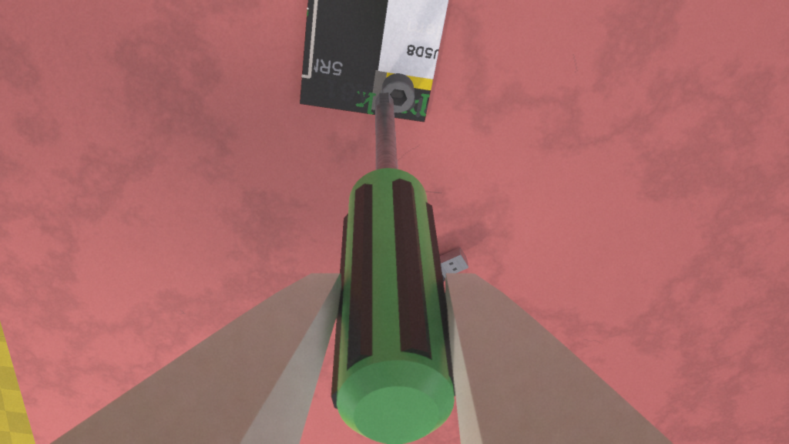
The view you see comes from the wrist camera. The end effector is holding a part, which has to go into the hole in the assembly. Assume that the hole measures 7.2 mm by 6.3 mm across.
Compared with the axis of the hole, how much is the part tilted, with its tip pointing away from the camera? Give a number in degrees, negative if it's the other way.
0.1
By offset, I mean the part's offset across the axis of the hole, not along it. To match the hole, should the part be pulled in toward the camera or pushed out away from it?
Pushed out
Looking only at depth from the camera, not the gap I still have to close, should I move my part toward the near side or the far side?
Toward the far side.
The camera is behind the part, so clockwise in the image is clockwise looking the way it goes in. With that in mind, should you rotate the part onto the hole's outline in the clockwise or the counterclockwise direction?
Rotate it in the clockwise direction.
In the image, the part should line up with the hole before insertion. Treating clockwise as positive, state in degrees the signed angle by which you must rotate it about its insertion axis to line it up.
+10.0°
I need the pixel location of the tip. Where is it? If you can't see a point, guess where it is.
(384, 99)
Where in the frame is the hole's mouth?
(397, 97)
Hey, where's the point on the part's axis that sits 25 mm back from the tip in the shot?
(385, 129)
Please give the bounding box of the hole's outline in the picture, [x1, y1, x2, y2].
[388, 89, 407, 106]
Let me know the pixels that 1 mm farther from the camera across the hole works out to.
2.6
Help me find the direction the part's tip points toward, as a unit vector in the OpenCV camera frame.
[-0.03, -0.54, 0.84]
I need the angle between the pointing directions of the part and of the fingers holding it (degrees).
21.6
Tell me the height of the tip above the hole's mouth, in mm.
6
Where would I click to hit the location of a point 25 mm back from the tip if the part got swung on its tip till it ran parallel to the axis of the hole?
(382, 129)
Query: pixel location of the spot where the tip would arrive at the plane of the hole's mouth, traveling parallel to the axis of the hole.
(384, 93)
